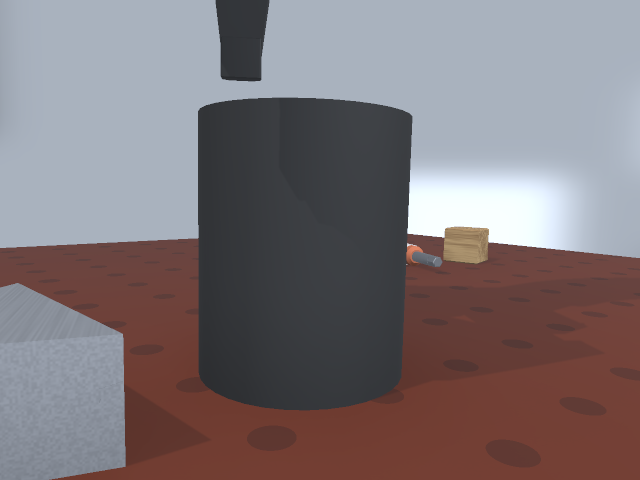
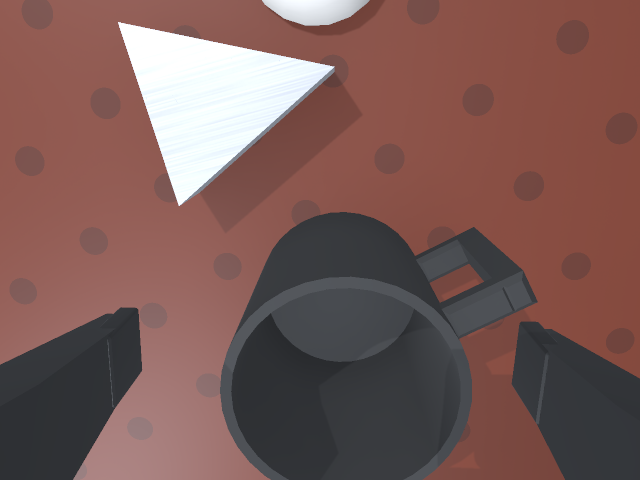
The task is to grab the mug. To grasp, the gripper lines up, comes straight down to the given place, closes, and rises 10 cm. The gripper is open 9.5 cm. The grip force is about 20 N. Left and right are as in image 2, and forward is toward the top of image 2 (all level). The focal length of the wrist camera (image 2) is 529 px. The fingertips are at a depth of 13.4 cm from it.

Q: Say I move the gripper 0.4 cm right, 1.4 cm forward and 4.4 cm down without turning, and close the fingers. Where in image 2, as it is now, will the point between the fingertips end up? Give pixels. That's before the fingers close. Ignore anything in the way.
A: (340, 247)

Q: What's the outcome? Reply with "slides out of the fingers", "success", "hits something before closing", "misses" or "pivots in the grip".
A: hits something before closing
